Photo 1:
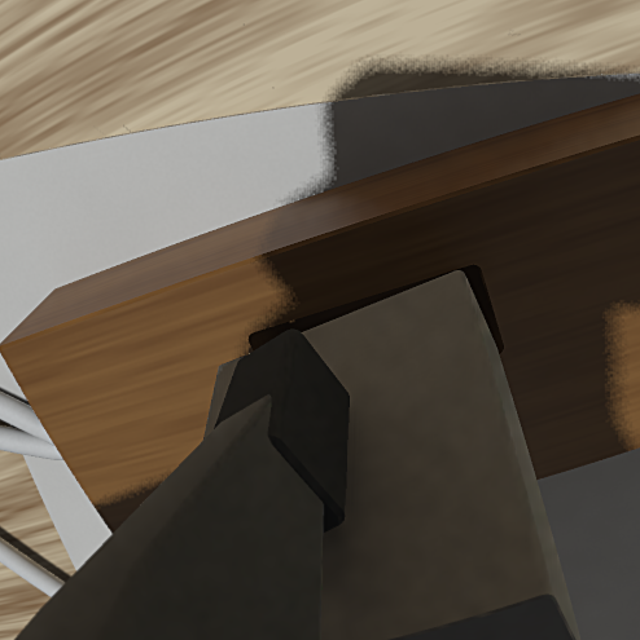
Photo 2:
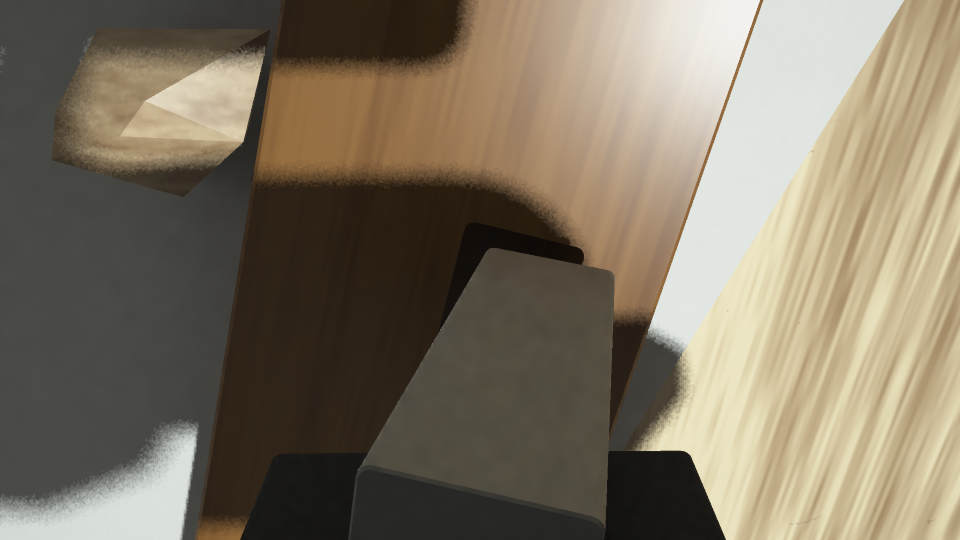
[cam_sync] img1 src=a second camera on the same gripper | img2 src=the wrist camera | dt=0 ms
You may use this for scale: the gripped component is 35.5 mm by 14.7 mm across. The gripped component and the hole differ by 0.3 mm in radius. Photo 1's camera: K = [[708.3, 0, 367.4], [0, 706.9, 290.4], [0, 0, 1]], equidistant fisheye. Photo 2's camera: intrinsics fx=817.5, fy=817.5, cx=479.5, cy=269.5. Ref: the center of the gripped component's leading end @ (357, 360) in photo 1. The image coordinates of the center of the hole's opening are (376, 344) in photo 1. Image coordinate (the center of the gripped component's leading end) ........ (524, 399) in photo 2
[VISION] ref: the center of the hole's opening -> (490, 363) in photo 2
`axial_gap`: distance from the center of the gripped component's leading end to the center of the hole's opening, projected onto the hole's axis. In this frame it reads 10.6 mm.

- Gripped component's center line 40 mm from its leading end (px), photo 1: (368, 619)
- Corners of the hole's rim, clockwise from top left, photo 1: (245, 334), (479, 262), (505, 352), (283, 416)
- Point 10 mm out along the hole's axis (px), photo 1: (375, 377)
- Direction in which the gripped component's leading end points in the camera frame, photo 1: [-0.04, -0.53, 0.85]
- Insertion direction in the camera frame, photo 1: [0.02, -0.39, 0.92]
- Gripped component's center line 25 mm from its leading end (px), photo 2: (491, 523)
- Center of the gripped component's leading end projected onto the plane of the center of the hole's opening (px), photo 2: (521, 360)
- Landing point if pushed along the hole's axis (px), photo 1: (359, 325)

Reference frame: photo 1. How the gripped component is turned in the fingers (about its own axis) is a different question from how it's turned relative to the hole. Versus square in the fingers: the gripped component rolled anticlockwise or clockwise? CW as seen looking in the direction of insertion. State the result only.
Clockwise

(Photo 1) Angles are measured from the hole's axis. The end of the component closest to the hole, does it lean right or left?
It leans left.

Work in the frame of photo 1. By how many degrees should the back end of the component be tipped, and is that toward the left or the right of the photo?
3°, toward the left.

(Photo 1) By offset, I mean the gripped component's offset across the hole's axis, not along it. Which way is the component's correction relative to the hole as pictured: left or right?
Right

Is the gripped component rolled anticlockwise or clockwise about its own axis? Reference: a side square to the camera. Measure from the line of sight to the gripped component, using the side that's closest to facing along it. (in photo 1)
Anticlockwise

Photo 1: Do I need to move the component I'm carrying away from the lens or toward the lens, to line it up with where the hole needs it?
I need to move it away from the lens.

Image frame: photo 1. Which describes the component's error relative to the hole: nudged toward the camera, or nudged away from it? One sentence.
It's nudged toward the camera.

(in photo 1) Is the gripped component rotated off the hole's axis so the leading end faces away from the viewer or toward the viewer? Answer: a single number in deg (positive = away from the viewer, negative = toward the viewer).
-9

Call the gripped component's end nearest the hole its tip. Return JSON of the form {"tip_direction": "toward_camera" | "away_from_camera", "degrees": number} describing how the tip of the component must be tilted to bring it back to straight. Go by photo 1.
{"tip_direction": "away_from_camera", "degrees": 9}

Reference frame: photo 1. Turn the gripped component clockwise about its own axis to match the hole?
Yes

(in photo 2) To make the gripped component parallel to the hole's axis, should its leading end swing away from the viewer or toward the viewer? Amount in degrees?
Toward, 3°

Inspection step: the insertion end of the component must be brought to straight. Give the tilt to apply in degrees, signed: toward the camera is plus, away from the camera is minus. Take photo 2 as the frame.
3°
